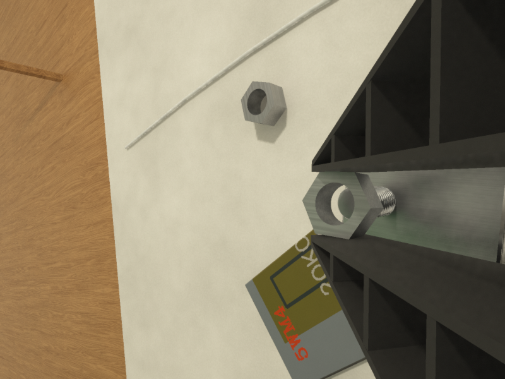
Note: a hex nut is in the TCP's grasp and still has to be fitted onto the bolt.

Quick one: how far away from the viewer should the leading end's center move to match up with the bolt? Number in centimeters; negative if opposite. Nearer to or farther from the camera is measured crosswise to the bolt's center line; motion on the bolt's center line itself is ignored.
0.18

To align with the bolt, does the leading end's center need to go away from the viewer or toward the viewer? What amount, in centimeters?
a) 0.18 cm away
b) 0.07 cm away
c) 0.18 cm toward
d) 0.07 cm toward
a

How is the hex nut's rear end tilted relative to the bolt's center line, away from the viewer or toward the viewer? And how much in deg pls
1° toward

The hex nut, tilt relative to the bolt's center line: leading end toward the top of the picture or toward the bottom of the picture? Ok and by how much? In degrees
2° down

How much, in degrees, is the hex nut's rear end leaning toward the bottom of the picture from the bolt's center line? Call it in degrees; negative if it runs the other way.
-2
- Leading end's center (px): (349, 204)
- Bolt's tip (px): (352, 203)
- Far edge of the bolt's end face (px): (337, 204)
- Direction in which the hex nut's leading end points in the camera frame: [0.65, 0.04, 0.76]
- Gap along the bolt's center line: 0.65 cm
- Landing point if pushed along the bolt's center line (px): (357, 203)
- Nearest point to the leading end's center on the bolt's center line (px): (343, 203)
